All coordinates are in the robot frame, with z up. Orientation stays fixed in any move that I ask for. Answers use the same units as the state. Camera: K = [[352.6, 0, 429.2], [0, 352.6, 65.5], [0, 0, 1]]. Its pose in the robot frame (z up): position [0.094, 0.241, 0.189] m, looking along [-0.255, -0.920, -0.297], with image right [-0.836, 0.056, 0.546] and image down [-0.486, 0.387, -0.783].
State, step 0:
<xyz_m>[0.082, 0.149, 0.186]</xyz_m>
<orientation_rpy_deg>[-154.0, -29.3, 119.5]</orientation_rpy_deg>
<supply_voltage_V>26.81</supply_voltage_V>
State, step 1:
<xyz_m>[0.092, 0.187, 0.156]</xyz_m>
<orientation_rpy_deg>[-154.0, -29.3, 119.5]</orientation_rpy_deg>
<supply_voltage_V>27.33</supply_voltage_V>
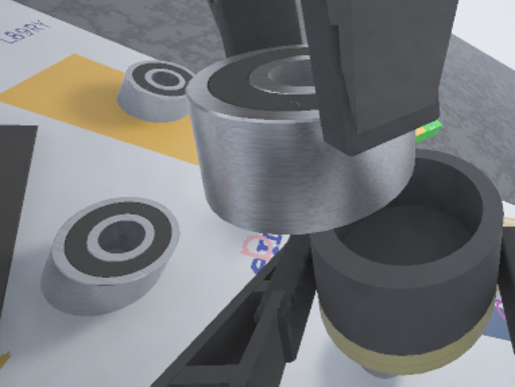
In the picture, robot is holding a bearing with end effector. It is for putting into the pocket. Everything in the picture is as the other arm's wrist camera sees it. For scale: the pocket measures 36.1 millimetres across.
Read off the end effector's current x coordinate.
0.092 m
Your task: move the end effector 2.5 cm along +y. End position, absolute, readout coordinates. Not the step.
[0.092, 0.212, 0.156]
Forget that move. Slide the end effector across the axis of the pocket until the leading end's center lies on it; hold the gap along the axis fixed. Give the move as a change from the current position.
[-0.014, -0.014, 0.008]
